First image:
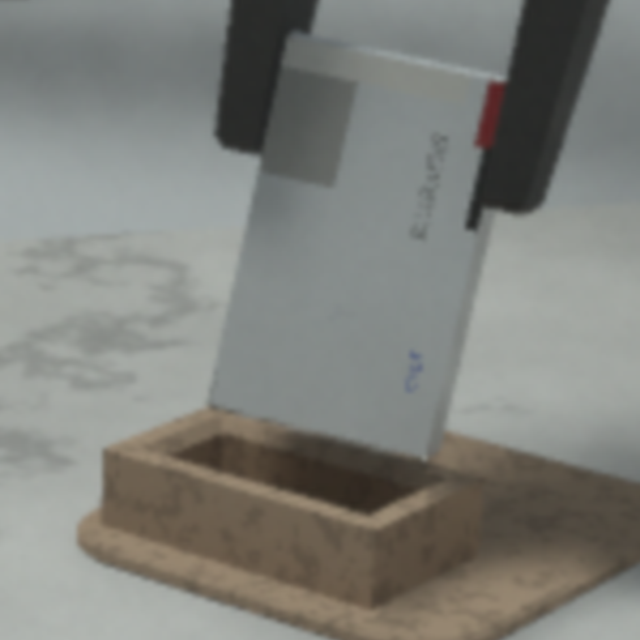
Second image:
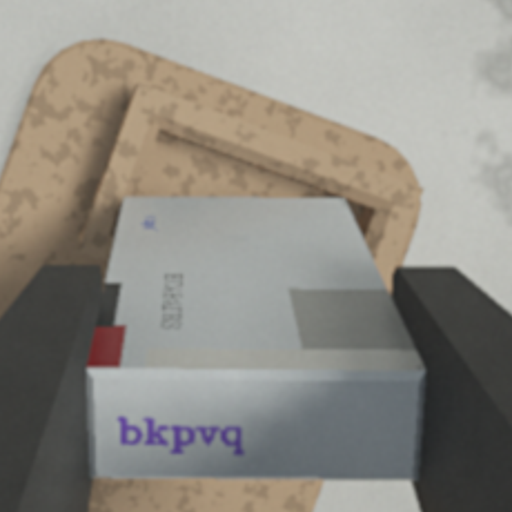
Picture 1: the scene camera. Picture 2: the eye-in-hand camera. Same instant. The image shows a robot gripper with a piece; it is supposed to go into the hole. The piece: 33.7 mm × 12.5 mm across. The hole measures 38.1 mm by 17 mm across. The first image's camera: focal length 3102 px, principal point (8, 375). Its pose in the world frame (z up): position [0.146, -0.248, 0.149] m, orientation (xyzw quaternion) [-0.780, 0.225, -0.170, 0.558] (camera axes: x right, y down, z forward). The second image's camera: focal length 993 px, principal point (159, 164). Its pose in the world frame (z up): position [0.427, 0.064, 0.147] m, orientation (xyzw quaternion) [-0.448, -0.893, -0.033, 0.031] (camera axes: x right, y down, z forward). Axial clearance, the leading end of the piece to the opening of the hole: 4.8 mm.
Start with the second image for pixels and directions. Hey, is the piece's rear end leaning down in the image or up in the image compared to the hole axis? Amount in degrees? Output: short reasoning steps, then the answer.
Tip at (232, 234)
50 mm back along its center line: (250, 393)
If it were straight, that would be at (307, 281)
The difference has a component of 114.3 px down in the image
At about 9.31 px/mm, that's 114.3 / 9.31 = 12.3 mm
Its rear end leans asin(12.3 / 50) = 14° that way, so its tip points up in the image
=> down, 14°

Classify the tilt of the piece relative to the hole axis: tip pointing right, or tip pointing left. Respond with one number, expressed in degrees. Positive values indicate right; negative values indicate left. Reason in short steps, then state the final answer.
Tip at (232, 234)
50 mm back along its center line: (250, 393)
If it were straight, that would be at (307, 281)
The difference has a component of 53.1 px left
At about 9.24 px/mm, that's 53.1 / 9.24 = 5.7 mm
Its rear end leans asin(5.7 / 50) = 7° that way, so its tip points right
=> 7

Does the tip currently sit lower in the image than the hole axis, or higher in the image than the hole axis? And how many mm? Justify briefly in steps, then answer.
Tip at (232, 234), hole at (253, 219)
Gap along the axis ≈ 4.8 mm
Pushed straight in, it lands at (228, 231)
Its miss has a component of 11.7 px down in the image
Scale that way ≈ 6.2 px/mm
Offset = 11.7 / 6.2 = 1.9 mm
=> lower, 1.9 mm

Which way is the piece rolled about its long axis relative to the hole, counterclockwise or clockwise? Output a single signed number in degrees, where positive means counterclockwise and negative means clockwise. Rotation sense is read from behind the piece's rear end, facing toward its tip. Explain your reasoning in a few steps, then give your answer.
Across its tip, its midline runs from (129, 234) to (336, 234)
Matched to the hole, that would run from (136, 199) to (328, 269)
So it's rolled about 21° counterclockwise
=> 21
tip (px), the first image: (322, 432)
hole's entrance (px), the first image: (291, 463)
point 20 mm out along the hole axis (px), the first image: (297, 336)
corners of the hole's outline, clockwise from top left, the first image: (156, 447), (222, 420), (429, 478), (364, 509)
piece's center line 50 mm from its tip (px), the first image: (396, 104)
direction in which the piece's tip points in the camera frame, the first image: [-0.21, 0.97, 0.13]
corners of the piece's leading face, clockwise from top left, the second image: (129, 200), (338, 200), (335, 267), (130, 266)
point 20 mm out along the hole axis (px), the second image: (278, 231)
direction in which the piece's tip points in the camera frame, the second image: [0.03, -0.27, 0.96]
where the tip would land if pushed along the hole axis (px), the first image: (320, 462)

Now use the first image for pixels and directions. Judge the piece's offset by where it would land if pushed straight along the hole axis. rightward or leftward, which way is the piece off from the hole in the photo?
rightward

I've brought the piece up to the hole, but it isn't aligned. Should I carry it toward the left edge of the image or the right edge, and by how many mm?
The left edge, 4.4 mm
